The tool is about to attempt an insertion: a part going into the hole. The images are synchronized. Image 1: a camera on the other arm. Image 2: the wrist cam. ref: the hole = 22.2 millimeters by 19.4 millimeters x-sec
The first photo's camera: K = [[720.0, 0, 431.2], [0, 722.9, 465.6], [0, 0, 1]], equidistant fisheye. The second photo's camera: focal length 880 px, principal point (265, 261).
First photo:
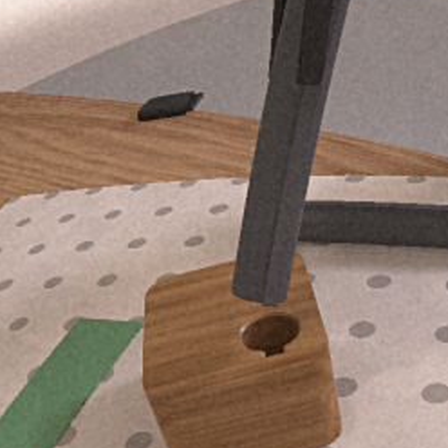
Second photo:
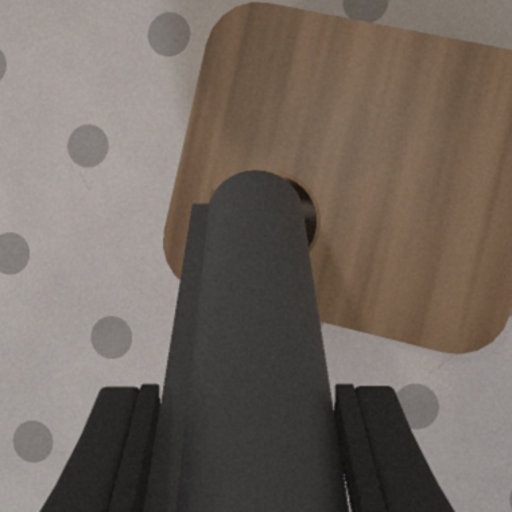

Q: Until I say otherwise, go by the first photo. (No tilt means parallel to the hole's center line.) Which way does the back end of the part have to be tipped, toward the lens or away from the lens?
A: Toward the lens
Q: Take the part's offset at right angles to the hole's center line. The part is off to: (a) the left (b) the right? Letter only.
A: a
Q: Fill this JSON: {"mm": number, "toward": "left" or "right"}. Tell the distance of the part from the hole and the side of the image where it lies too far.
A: {"mm": 0.9, "toward": "left"}
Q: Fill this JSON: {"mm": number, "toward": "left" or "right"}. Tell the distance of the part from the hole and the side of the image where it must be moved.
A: {"mm": 0.9, "toward": "right"}
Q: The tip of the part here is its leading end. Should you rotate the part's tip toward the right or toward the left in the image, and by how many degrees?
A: Toward the right, 21°
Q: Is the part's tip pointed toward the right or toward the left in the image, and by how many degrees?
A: Toward the left, 21°
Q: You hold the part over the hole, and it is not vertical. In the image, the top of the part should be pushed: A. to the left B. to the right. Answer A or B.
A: A
